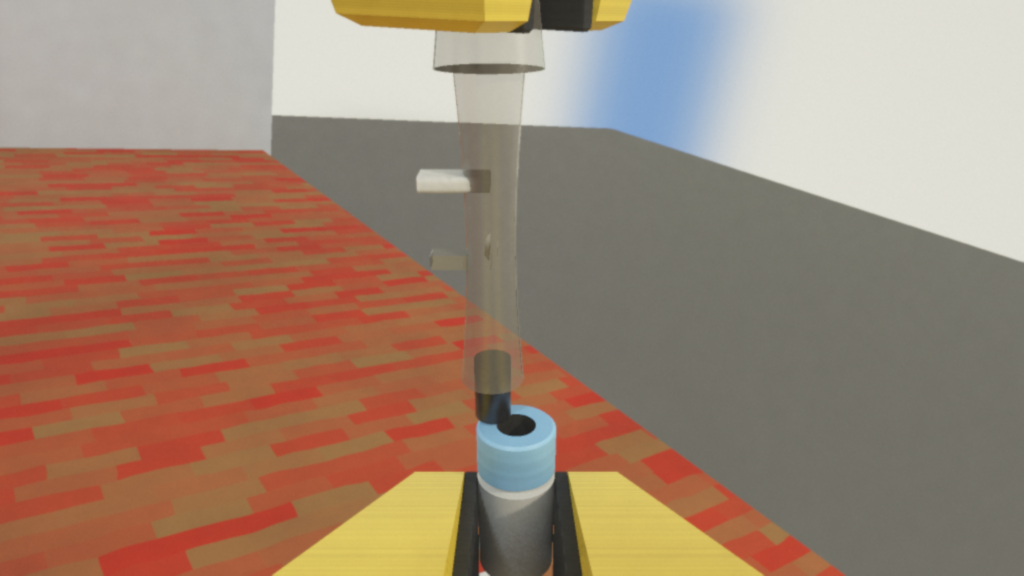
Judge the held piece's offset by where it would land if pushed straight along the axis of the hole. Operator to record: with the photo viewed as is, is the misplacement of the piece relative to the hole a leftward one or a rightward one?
Leftward
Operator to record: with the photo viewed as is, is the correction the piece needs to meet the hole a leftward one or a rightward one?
Rightward
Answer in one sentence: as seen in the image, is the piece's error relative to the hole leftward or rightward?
Its error is leftward.
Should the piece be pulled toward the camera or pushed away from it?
pulled
